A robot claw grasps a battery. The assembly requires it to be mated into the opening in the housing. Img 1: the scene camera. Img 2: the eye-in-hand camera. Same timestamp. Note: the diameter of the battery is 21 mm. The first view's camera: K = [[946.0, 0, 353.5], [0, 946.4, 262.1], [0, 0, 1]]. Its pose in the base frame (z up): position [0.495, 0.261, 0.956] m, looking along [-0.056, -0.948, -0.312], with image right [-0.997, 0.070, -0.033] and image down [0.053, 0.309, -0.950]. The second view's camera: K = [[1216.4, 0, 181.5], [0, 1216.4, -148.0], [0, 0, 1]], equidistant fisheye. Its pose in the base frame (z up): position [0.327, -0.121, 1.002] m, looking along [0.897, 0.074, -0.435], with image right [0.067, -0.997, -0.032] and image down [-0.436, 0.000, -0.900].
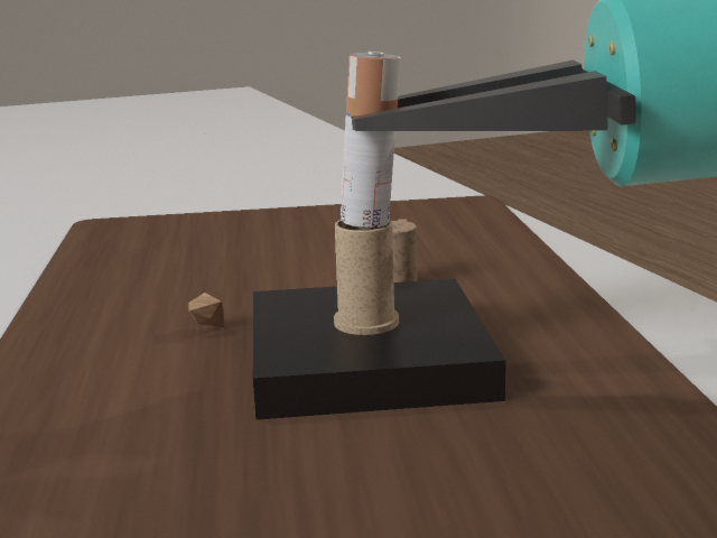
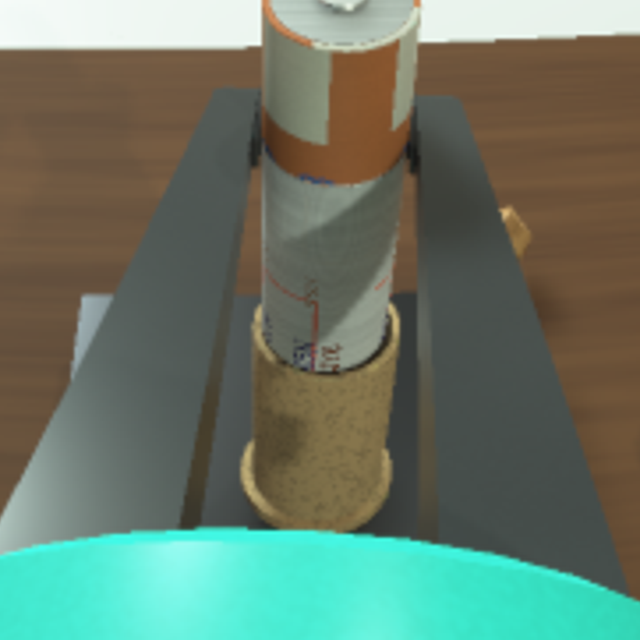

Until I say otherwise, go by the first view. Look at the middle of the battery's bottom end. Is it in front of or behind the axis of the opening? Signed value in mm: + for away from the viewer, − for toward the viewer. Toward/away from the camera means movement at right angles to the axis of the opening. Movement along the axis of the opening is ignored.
-0.6
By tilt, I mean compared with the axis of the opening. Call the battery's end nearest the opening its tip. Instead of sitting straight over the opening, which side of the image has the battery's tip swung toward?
Left
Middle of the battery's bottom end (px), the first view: (364, 221)
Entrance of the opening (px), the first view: (363, 223)
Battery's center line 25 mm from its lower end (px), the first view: (368, 164)
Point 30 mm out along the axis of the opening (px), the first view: (361, 154)
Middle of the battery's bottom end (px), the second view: (323, 322)
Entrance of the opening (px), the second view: (327, 324)
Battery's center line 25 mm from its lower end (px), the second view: (330, 226)
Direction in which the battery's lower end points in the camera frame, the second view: [0.04, 0.86, 0.51]
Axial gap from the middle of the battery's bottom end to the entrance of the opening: 1.0 mm
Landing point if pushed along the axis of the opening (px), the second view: (323, 326)
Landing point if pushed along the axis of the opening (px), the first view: (364, 223)
